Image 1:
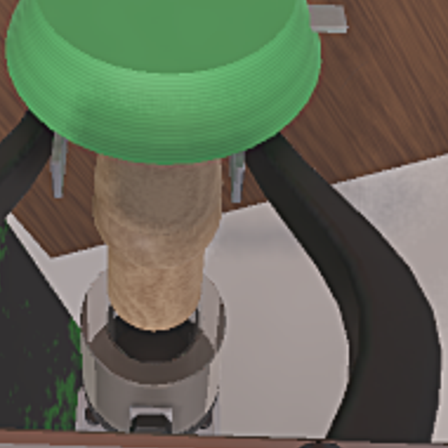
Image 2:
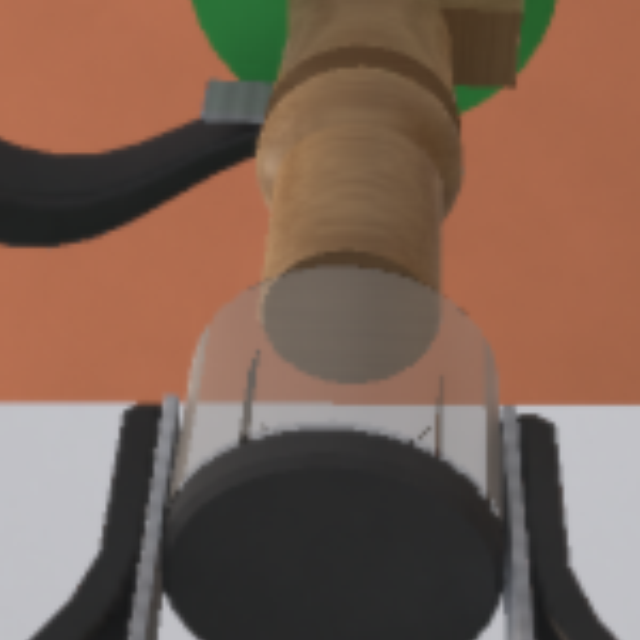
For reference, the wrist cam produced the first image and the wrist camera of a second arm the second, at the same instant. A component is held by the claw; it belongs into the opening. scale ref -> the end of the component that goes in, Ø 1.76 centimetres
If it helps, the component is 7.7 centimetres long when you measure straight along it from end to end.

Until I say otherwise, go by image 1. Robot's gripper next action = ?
It's lined up and straight, so slide it straight in.
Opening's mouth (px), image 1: (153, 315)
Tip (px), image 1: (154, 288)
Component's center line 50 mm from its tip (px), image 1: (160, 107)
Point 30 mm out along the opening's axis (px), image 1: (156, 220)
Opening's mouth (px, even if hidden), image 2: (345, 383)
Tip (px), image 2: (349, 319)
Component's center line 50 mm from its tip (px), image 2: (368, 42)
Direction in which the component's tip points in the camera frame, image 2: [-0.03, 0.60, -0.80]
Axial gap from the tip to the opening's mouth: 9.0 mm
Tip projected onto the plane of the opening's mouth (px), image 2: (345, 383)
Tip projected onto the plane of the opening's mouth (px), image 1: (153, 315)
